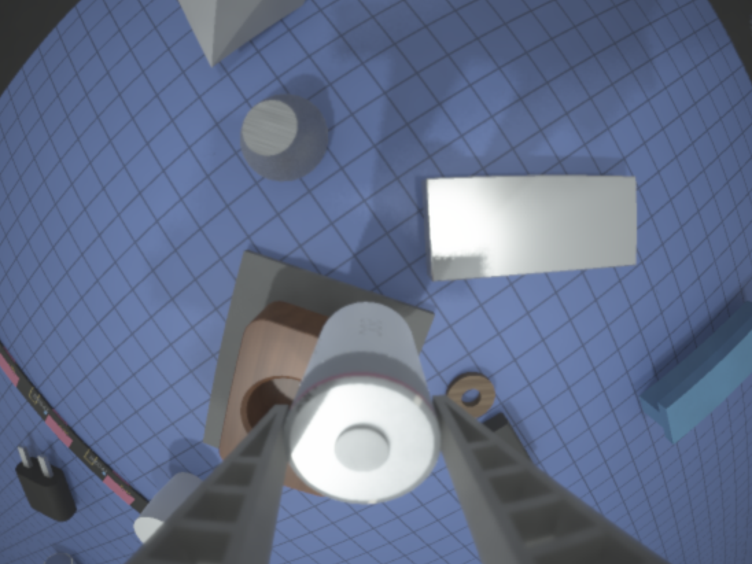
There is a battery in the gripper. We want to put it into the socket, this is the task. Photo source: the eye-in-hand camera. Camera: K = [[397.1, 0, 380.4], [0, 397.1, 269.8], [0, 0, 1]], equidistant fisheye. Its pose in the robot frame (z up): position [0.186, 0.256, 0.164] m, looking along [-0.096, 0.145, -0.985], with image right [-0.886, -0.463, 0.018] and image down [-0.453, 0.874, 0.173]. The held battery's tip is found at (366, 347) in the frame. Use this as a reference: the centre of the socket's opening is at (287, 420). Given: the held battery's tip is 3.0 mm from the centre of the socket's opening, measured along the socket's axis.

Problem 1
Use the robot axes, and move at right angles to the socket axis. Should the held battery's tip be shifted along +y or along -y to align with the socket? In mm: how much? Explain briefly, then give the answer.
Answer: Move right ≈ -21.5 mm, along [-0.98, -0.21, 0.00]
Move farther from the camera ≈ 39.3 mm, along [-0.21, 0.98, 0.00]
y: -21.5 × -0.21 + 39.3 × 0.98 = 43.0 mm
So: 43.0 mm +y

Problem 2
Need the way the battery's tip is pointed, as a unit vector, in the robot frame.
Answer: [-0.01, 0.02, -1.00]

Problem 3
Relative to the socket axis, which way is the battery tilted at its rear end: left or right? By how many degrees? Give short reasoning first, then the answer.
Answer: Tip at (366, 347)
50 mm back along its center line: (362, 421)
If it were straight, that would be at (363, 424)
The difference has a component of 1.1 px left
At about 4.32 px/mm, that's 1.1 / 4.32 = 0.3 mm
Its rear end leans asin(0.3 / 50) = 0° that way
So: 0°

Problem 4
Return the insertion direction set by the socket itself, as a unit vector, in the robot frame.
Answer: [0.00, 0.00, -1.00]

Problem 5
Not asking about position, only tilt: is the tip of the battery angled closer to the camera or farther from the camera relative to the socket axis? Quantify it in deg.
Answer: 1° farther

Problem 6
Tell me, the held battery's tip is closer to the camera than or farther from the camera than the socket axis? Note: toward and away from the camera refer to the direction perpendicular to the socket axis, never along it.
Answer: Closer

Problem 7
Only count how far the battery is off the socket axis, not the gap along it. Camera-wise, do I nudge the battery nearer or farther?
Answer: farther

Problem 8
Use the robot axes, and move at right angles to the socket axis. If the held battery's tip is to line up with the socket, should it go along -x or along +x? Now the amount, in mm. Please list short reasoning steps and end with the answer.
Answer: Move right ≈ -21.5 mm, along [-0.98, -0.21, 0.00]
Move farther from the camera ≈ 39.3 mm, along [-0.21, 0.98, 0.00]
x: -21.5 × -0.98 + 39.3 × -0.21 = 12.8 mm
So: 12.8 mm +x
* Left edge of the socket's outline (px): (245, 407)
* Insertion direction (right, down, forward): [-0.02, -0.17, 0.98]
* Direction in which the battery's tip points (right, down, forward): [-0.02, -0.16, 0.99]
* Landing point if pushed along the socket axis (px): (366, 344)
